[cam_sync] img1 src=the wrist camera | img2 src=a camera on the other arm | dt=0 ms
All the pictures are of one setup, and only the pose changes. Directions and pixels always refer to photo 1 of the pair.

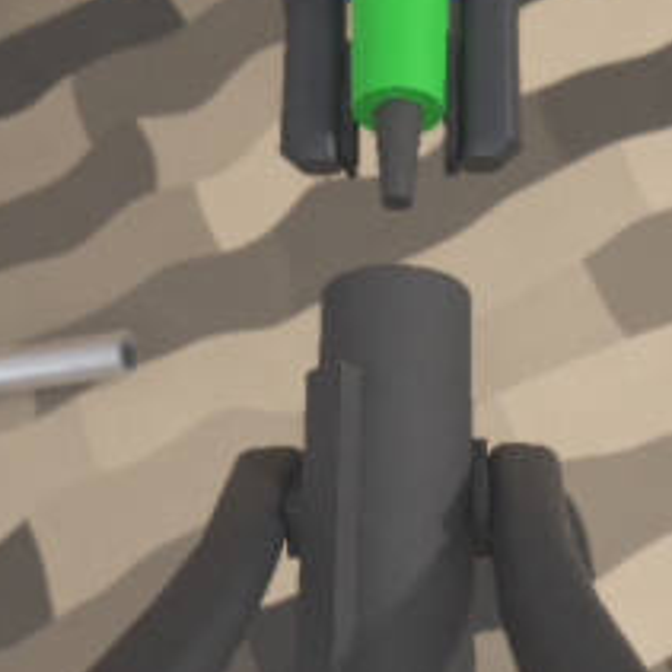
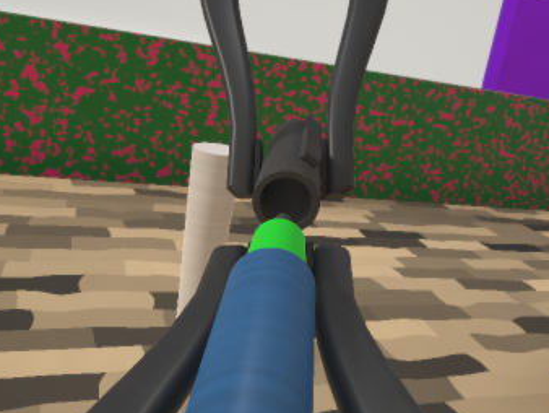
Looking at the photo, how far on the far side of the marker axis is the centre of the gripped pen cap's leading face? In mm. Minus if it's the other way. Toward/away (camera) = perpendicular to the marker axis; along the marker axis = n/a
0
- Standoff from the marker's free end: 10 mm

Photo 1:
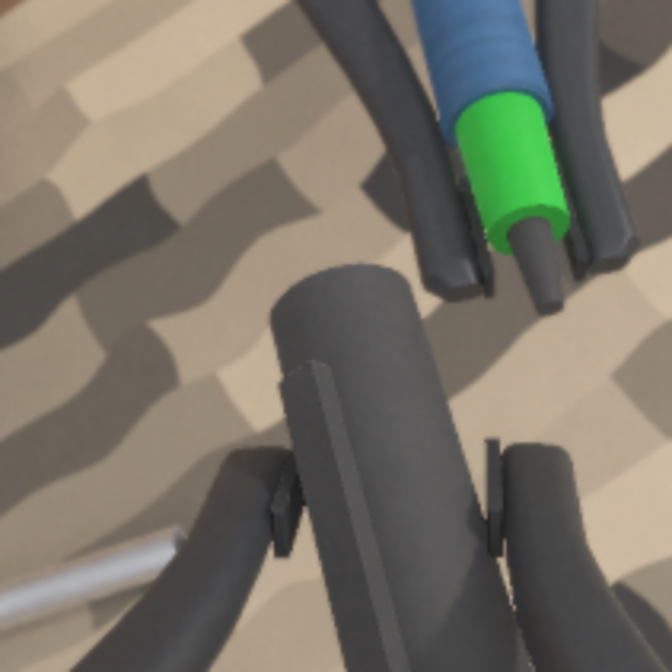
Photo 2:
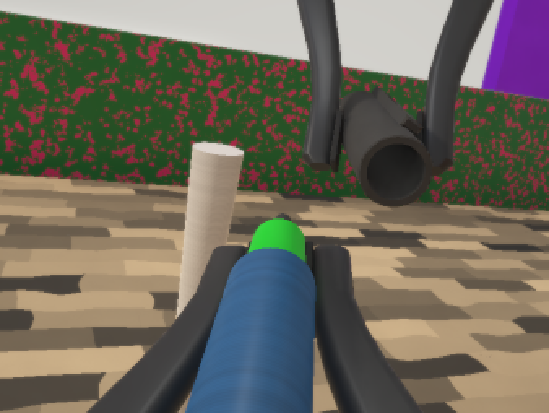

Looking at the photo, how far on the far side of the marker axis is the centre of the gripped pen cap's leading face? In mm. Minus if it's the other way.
-11
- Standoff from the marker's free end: 1 mm
